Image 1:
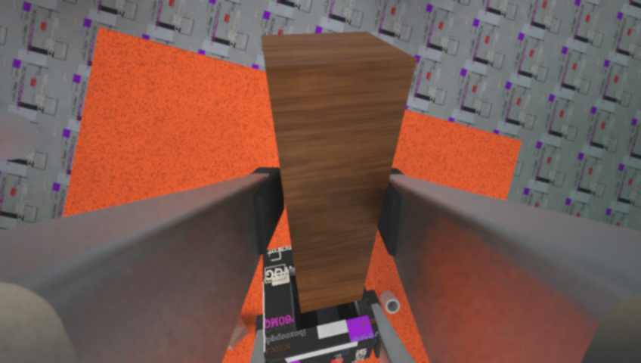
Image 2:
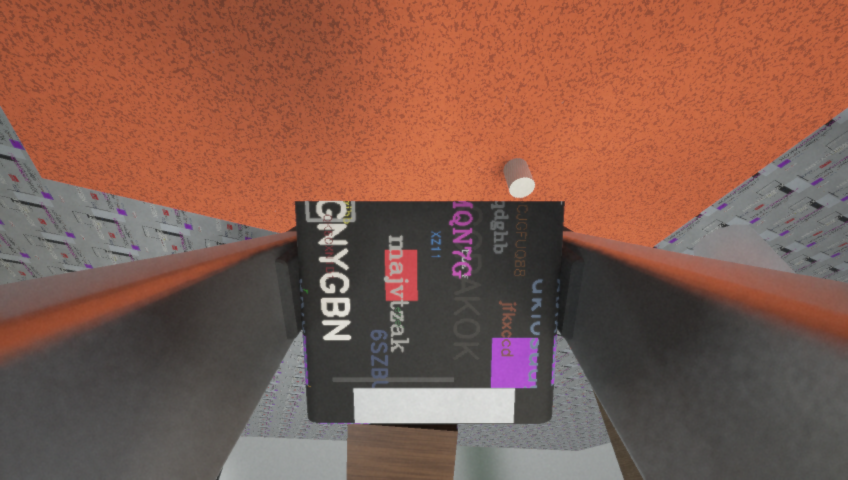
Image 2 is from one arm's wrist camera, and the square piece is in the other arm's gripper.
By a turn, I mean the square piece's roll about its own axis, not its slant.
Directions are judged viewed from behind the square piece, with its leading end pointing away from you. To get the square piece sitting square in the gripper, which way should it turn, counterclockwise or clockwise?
clockwise
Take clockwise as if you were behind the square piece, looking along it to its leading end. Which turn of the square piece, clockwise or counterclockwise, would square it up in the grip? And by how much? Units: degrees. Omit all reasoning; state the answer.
13° clockwise
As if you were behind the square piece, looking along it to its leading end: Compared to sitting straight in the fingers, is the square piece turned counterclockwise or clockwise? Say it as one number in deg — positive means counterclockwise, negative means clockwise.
13
